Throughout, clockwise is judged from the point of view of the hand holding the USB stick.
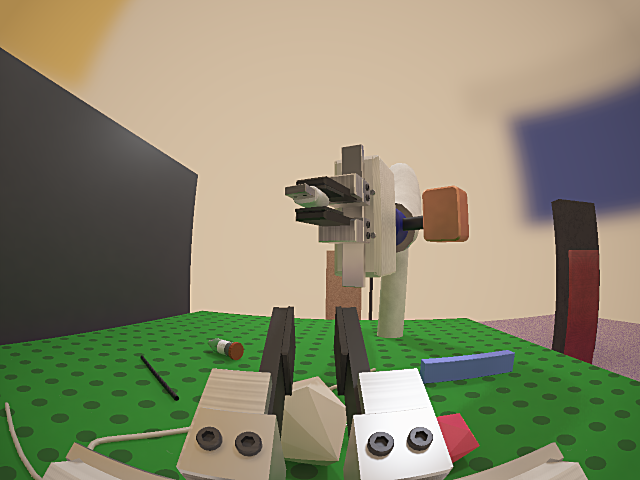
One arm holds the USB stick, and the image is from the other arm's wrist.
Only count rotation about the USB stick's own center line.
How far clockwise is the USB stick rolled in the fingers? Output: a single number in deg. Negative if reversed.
4
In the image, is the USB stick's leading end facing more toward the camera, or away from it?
Toward
